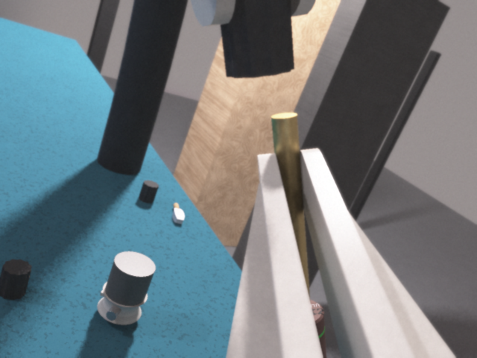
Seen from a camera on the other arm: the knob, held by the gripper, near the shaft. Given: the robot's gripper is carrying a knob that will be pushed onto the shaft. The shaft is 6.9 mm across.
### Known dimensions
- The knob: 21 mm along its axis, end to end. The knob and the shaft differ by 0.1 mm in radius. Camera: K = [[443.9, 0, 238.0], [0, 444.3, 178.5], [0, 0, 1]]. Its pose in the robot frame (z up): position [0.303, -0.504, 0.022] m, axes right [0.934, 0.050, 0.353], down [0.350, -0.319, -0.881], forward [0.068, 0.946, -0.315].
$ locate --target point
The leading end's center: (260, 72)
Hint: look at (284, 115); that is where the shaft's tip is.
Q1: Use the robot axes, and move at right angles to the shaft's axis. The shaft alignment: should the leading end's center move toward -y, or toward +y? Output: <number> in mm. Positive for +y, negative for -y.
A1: -2.3
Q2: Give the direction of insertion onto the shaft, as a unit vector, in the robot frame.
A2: [0.46, 0.00, -0.89]
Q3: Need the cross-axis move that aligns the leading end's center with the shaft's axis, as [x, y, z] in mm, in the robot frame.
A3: [4.7, -2.3, 2.4]
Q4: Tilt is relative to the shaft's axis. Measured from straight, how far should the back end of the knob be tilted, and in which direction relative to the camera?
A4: 2°, away from the camera
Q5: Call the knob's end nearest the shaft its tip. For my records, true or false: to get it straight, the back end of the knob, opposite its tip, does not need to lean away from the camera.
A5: False
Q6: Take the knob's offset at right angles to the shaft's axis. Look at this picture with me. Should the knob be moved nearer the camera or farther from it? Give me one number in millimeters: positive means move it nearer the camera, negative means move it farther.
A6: +2.3 mm
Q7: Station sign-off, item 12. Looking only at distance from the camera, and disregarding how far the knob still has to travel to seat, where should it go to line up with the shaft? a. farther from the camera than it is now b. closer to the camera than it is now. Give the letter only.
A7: b
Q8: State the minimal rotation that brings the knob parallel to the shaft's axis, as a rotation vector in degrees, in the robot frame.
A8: [-2, 0, -1]
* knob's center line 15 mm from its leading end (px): (254, 11)
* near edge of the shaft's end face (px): (284, 118)
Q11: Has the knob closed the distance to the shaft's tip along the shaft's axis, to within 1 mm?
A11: no
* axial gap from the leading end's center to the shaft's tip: 11.6 mm
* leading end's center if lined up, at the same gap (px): (280, 70)
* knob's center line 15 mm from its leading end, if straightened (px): (254, 11)
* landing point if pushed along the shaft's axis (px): (264, 115)
